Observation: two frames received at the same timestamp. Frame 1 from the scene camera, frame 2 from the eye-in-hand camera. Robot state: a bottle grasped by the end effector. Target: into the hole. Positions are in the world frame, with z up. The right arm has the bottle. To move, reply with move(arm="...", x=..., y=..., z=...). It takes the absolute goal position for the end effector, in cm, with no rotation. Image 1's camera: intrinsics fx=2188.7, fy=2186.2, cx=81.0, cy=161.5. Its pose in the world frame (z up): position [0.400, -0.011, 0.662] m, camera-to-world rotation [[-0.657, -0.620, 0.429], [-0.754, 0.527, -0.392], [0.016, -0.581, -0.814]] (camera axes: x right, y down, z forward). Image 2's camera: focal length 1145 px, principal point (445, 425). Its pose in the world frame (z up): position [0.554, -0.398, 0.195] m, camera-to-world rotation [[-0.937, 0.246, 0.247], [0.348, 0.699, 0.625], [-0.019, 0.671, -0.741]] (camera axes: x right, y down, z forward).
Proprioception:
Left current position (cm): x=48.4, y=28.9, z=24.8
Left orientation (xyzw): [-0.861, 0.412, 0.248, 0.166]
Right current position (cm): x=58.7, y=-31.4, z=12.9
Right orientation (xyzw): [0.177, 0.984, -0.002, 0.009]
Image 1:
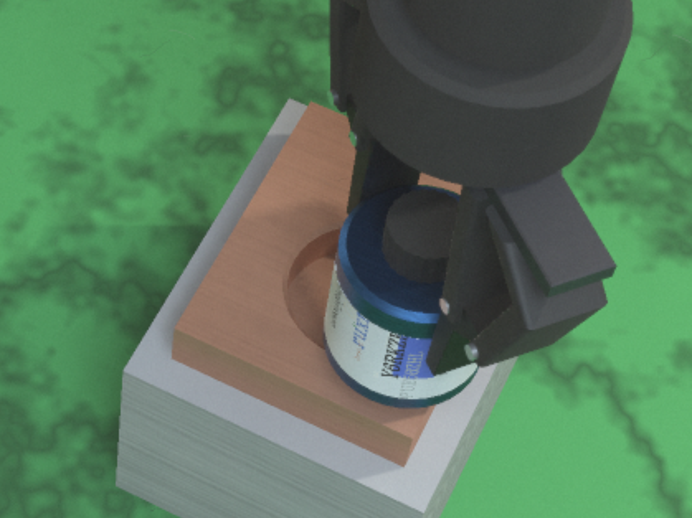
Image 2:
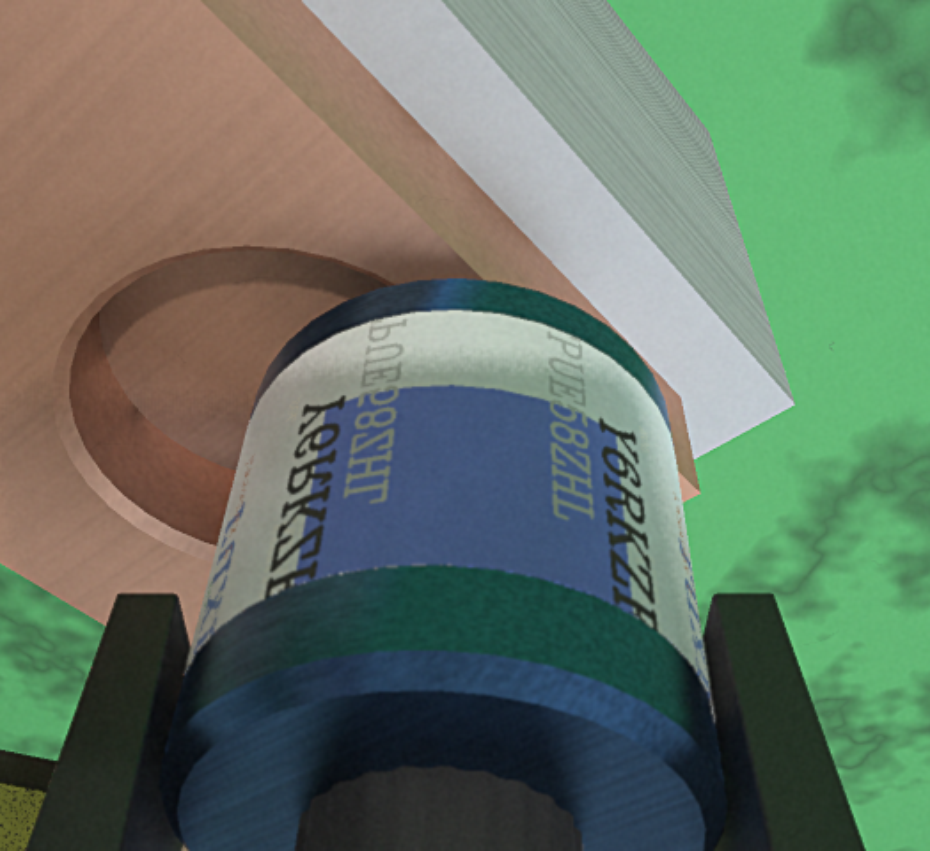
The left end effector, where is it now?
x=48.4, y=28.9, z=24.8

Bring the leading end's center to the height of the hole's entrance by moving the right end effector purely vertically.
move(arm="right", x=58.7, y=-31.4, z=12.7)
